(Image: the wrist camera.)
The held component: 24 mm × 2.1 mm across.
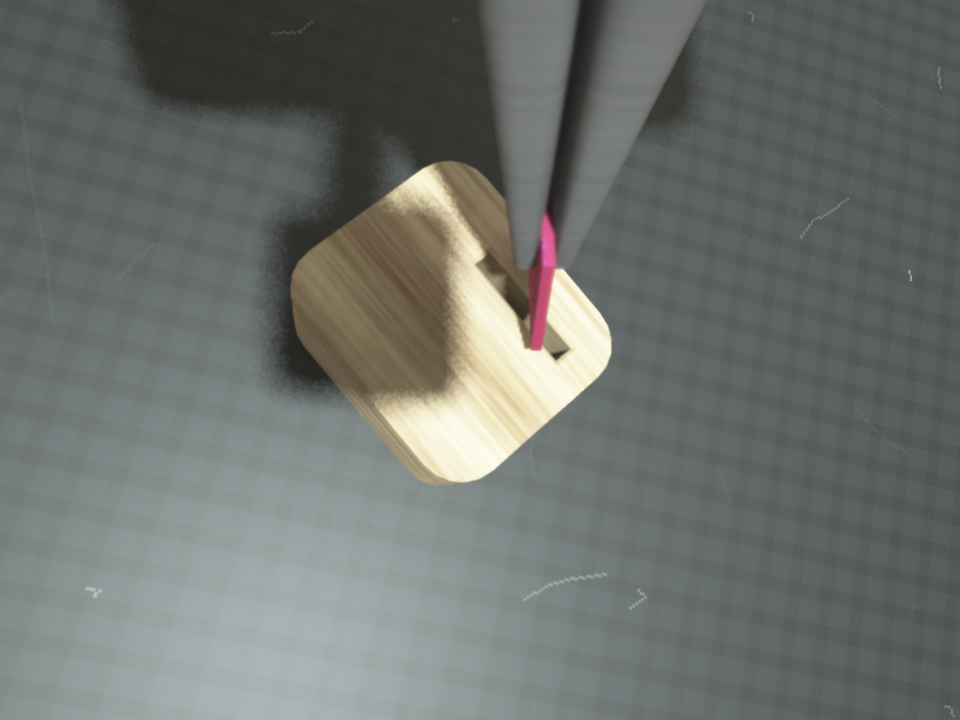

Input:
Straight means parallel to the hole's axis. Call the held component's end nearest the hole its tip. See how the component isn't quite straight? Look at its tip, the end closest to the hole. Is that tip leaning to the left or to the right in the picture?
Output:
Right

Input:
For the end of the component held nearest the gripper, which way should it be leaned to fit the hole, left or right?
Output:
right

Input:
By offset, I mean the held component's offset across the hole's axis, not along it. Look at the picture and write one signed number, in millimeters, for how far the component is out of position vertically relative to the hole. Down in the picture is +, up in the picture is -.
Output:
-1 mm

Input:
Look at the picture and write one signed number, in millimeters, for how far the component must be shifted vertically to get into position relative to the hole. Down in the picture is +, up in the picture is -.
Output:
+1 mm

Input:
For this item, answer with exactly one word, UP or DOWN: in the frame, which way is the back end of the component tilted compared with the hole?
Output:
UP

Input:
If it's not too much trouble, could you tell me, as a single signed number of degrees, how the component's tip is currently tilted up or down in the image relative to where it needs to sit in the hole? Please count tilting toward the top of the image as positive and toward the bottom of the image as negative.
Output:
-14°

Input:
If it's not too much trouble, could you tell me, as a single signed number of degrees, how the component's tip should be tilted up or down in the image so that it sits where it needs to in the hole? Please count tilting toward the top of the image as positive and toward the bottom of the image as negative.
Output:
+14°

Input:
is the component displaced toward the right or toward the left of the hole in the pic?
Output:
toward the right

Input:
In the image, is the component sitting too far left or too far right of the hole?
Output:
Right

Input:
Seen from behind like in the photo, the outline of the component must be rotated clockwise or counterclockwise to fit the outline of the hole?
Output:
counterclockwise
